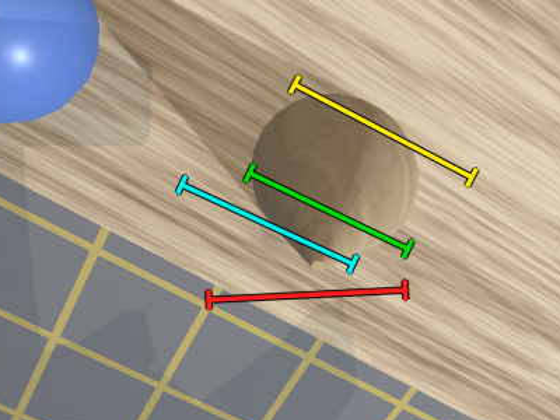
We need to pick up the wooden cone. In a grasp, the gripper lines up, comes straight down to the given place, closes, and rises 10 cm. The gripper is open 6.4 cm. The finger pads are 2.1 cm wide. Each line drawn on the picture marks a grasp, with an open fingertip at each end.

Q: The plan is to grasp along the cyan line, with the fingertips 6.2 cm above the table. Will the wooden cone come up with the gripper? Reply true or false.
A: true
